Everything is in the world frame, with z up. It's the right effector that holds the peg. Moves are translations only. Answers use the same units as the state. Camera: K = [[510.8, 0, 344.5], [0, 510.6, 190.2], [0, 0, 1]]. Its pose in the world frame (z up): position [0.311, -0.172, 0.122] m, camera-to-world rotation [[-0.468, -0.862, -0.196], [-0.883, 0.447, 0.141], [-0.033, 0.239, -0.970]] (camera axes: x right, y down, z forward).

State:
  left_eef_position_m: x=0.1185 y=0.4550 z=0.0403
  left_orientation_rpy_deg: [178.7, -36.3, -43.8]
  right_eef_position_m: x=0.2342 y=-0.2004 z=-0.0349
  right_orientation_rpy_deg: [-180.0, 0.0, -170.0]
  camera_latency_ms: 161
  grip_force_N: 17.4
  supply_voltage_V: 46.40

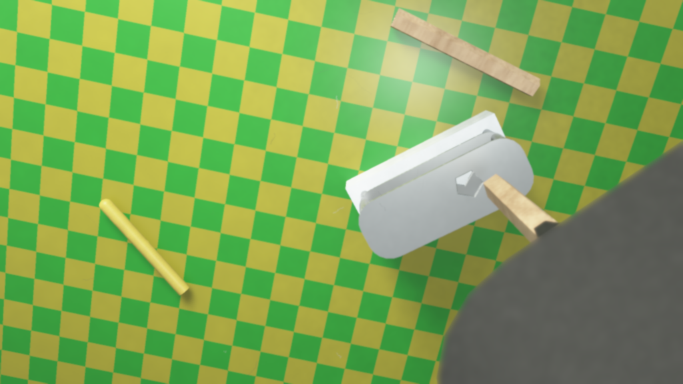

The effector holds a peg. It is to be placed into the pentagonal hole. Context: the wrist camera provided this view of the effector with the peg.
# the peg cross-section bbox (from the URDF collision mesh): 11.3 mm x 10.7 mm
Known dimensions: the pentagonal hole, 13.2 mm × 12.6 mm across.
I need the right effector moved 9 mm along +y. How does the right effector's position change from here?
x=0.0000 y=0.0090 z=0.0000

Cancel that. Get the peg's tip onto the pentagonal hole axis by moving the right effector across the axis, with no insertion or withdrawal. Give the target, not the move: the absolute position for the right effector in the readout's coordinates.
x=0.2351 y=-0.1914 z=-0.0349
